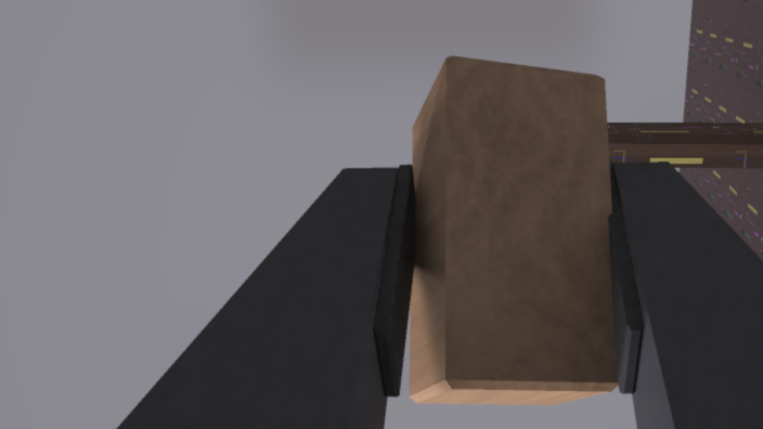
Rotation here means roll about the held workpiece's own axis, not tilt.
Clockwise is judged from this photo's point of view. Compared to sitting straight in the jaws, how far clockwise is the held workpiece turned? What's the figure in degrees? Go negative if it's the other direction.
18
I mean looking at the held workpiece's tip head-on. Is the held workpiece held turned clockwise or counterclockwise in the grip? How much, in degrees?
counterclockwise, 18 degrees
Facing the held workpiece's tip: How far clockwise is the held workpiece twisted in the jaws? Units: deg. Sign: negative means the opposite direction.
-18
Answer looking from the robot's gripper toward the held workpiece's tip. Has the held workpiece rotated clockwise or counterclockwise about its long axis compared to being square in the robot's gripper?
clockwise
